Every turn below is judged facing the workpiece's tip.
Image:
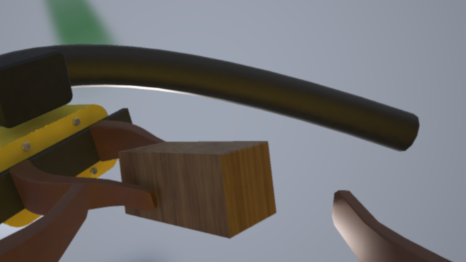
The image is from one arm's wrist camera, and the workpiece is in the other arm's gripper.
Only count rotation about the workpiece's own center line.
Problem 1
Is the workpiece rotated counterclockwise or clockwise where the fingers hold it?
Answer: Clockwise
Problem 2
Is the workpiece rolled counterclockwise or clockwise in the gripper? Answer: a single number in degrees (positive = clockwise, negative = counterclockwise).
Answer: 17
